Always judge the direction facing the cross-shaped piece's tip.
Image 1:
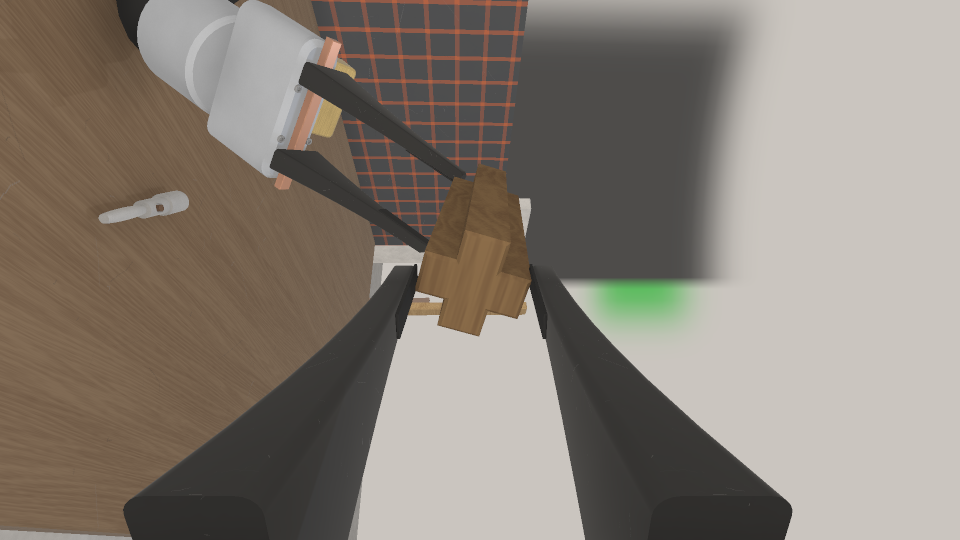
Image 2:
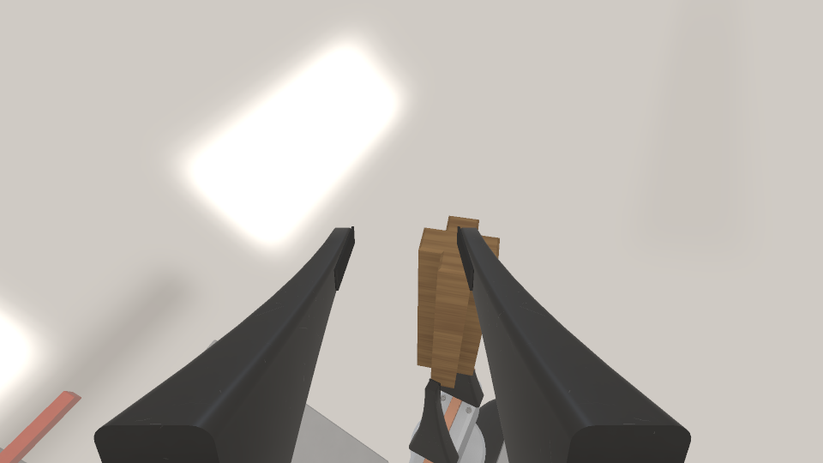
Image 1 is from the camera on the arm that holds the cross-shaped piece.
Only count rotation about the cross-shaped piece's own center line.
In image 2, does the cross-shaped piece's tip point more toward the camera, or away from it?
toward
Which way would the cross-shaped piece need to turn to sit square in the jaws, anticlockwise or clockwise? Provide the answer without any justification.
clockwise
